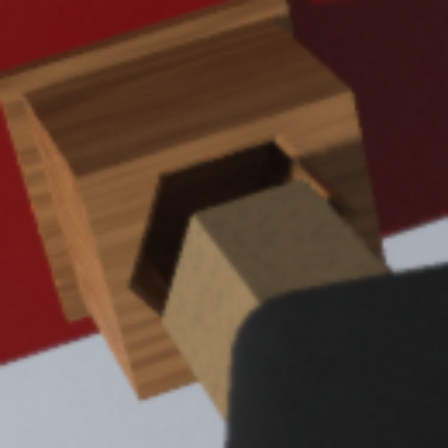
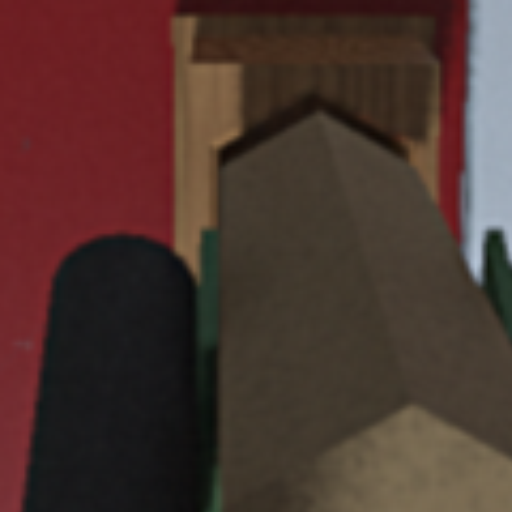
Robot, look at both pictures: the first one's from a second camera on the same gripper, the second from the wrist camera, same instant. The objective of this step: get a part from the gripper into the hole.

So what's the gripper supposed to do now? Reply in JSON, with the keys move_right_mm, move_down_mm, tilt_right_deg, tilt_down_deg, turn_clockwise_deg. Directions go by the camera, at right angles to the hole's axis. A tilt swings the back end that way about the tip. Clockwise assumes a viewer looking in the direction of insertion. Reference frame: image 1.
{"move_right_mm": 0.2, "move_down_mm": -0.1, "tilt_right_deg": 0, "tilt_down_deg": 0, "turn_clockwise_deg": 0}
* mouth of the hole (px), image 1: [243, 249]
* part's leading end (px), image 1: [269, 285]
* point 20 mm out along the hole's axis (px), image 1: [310, 334]
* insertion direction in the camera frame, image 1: [-0.31, -0.47, 0.83]
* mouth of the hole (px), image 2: [313, 204]
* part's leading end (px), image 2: [318, 224]
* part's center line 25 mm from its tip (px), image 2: [332, 286]
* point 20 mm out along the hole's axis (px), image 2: [324, 247]
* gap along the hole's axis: 8.7 mm
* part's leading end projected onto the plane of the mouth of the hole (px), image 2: [313, 206]
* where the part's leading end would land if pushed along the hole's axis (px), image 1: [241, 250]
